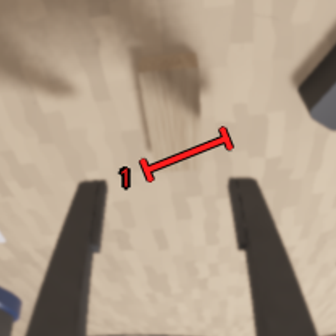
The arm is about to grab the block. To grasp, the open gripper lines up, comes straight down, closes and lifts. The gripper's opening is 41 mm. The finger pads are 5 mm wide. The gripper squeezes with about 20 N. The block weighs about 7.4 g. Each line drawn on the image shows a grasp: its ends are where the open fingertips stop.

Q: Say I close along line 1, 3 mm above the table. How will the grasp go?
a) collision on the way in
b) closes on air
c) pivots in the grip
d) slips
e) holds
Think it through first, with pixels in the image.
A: Open fingertips: (146, 170) and (226, 138)
Way in: clear.
The fingers overlap it by 8 mm from their tips.
They meet a corner or a slope.
That's too steep for friction to hold.
Answer: d
